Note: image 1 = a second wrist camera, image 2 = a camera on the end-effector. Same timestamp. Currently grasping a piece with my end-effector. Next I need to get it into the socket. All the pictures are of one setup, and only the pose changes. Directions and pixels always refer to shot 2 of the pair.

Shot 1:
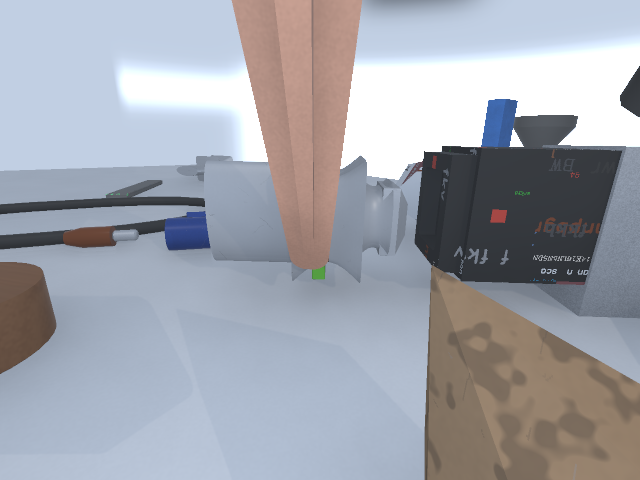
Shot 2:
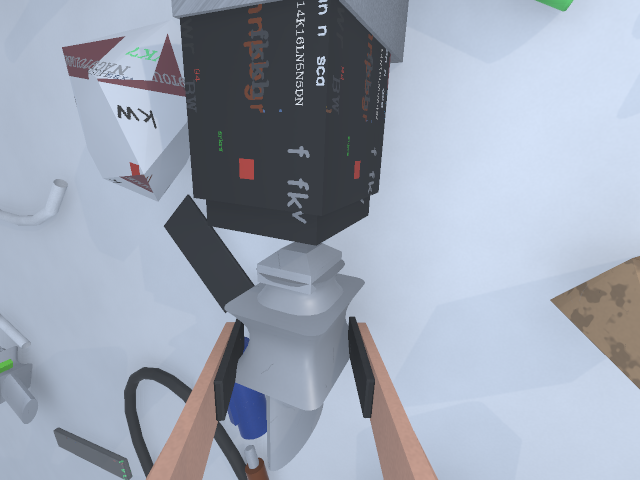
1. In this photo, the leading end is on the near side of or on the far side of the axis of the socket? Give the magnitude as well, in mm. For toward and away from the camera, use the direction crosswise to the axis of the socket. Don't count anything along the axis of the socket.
3.4 mm to the far side

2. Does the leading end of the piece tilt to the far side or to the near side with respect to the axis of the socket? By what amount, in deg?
0°

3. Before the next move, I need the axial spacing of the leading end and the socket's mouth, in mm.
8.8

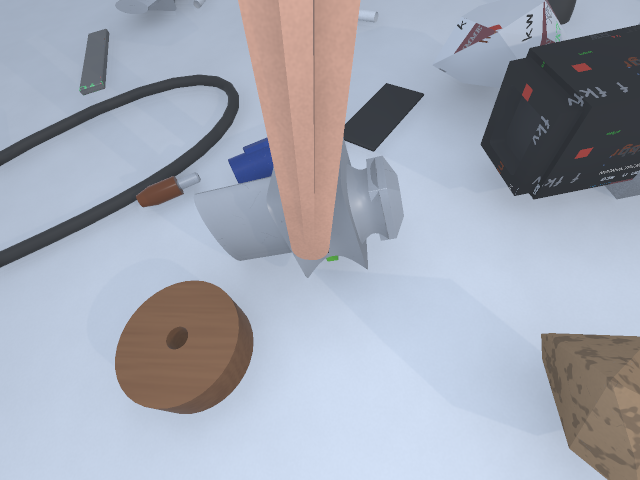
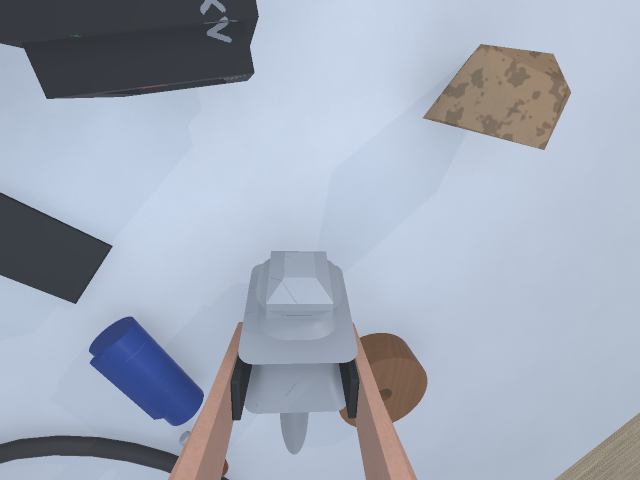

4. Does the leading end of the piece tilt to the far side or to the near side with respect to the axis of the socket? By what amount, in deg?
10° to the near side

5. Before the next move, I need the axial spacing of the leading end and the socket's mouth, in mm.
47.0

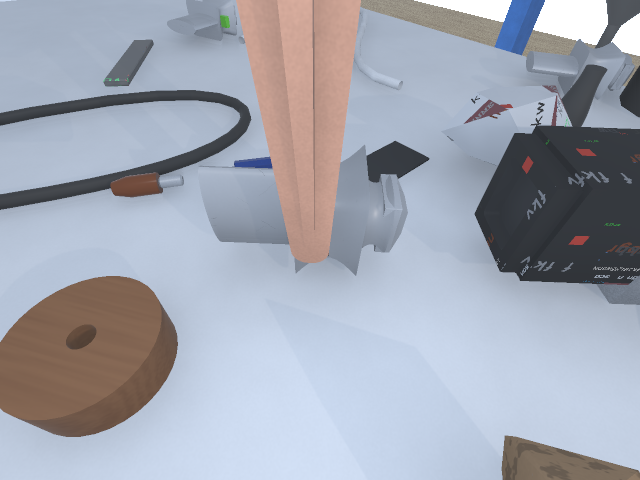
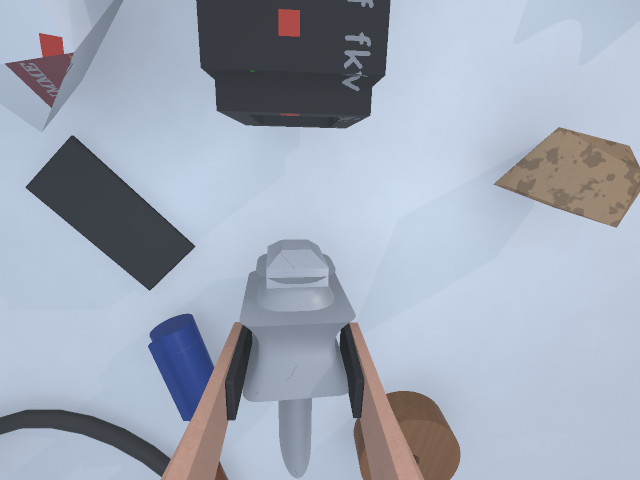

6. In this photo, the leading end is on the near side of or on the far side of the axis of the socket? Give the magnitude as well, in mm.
7.0 mm to the far side

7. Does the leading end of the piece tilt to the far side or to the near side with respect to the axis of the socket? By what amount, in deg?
0°

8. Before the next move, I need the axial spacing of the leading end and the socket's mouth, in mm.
34.6

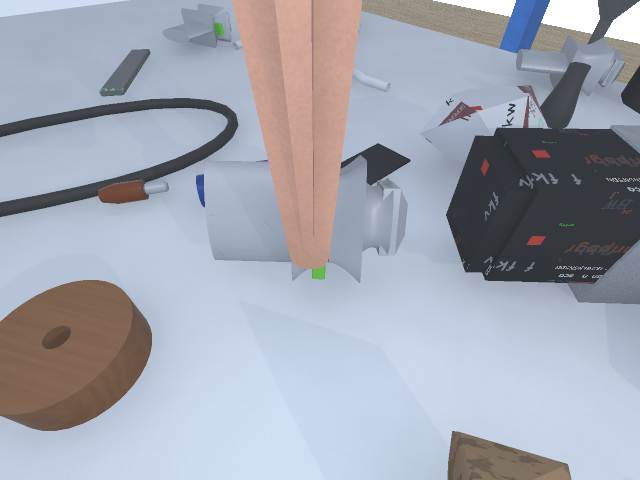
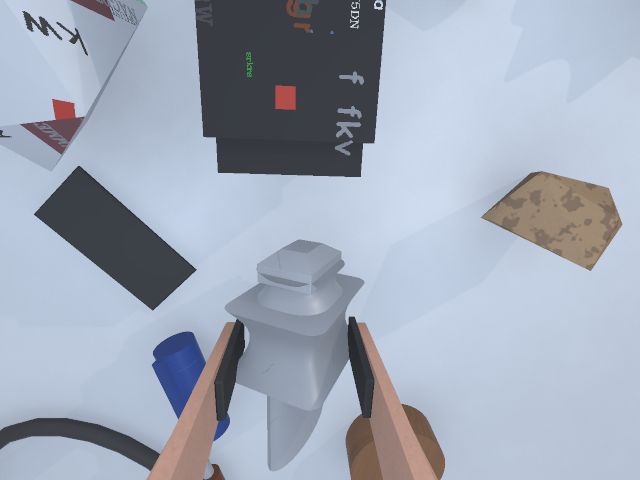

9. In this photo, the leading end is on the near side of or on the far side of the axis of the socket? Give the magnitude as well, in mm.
3.2 mm to the far side

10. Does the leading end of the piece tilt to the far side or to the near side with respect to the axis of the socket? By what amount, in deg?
0°

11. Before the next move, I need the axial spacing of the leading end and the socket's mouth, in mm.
23.1

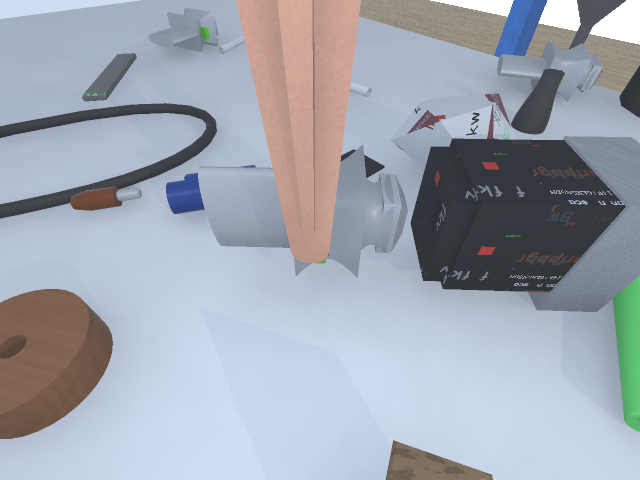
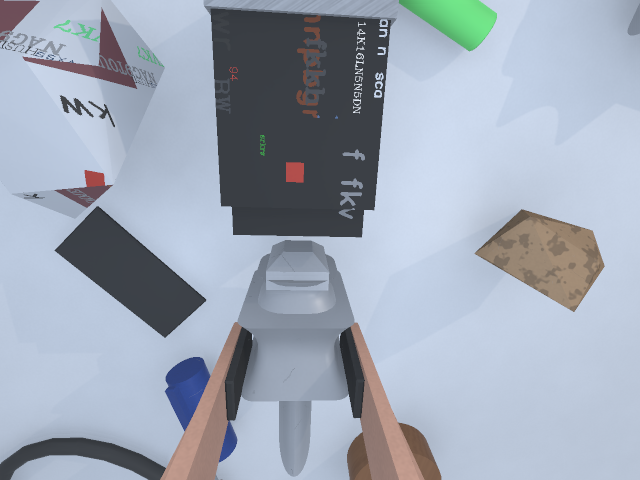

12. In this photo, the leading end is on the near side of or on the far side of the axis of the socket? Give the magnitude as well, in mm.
0.0 mm

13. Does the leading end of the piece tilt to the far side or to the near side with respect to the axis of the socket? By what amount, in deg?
0°

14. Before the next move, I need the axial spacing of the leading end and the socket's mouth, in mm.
8.4

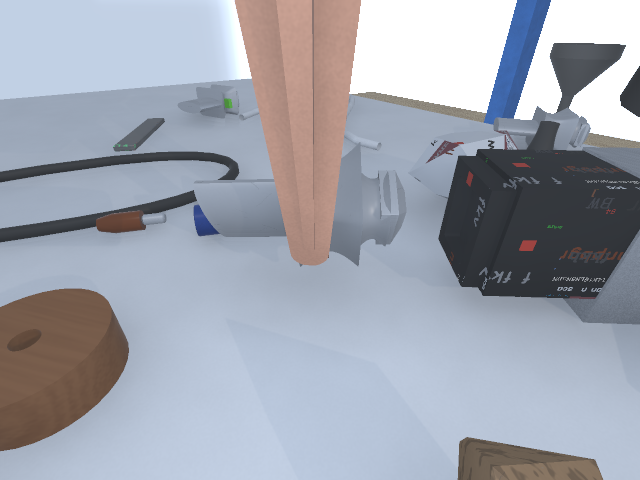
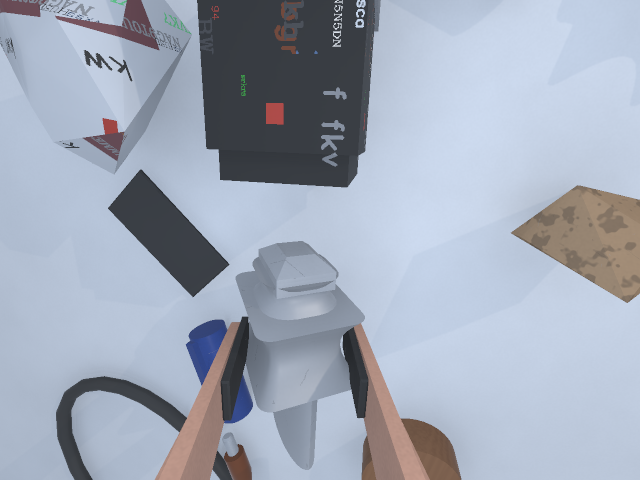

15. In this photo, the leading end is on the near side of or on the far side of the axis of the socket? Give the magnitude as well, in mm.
3.4 mm to the near side

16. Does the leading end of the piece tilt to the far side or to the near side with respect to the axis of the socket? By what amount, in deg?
3° to the near side

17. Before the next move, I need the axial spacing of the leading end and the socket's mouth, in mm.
20.7
